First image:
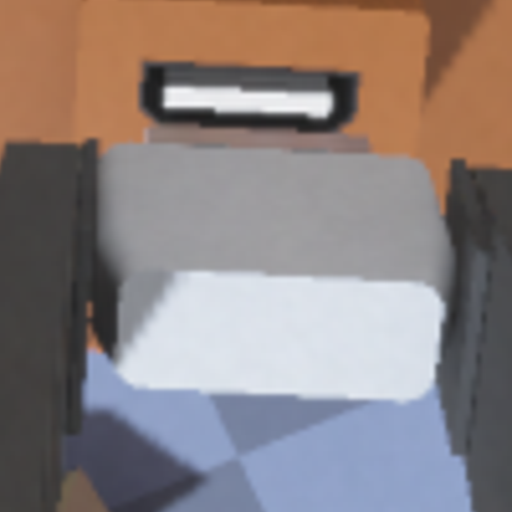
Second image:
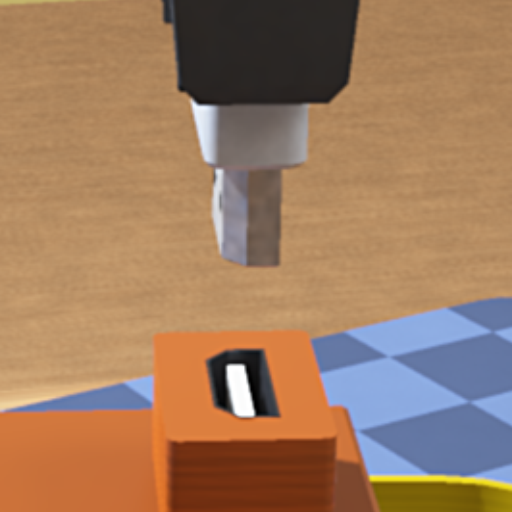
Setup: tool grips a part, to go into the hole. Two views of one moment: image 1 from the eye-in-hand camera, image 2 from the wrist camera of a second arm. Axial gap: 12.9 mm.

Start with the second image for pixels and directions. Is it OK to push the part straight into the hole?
Yes. It's lined up and straight, so slide it straight in.
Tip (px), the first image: (254, 162)
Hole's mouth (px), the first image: (247, 104)
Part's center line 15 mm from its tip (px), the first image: (265, 242)
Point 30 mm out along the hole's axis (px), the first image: (264, 255)
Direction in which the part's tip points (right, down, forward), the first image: [0.02, -0.44, 0.90]
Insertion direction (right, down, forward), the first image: [0.03, -0.44, 0.90]
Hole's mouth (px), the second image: (240, 382)
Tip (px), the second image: (244, 238)
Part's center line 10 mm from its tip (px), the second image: (246, 121)
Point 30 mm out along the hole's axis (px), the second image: (247, 33)
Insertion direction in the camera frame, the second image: [0.00, 0.89, 0.45]
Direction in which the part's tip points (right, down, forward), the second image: [0.00, 0.89, 0.46]
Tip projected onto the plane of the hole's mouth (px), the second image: (241, 382)
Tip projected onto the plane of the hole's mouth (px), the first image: (248, 103)
